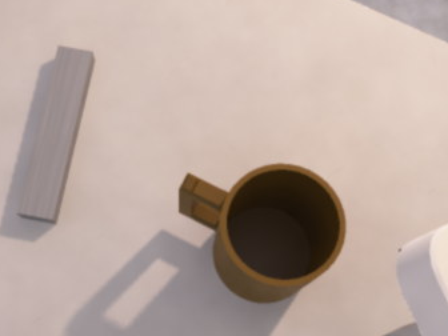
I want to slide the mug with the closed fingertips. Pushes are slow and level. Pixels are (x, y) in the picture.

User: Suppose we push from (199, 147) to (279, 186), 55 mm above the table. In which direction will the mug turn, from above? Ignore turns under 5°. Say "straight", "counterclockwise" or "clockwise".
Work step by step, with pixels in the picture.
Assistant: In the picture, it goes mostly right.
The center of mass is at (261, 237). Projected to the push's height, it's at (264, 232).
The push's line passes above the center of mass.
Pushing right, above the center of mass, turns it clockwise.
Answer: clockwise
